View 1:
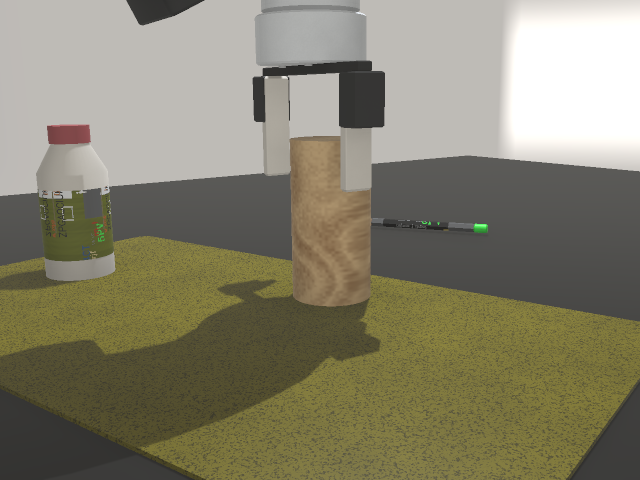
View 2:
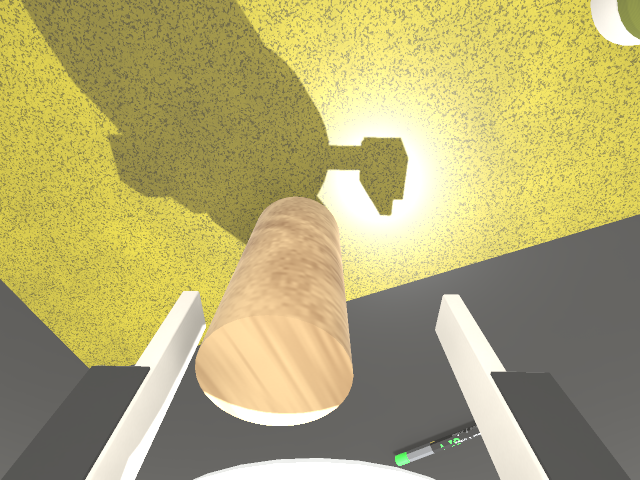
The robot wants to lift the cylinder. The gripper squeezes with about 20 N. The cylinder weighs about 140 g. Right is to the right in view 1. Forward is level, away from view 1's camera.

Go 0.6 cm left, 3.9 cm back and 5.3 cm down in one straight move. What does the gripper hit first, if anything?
The cylinder
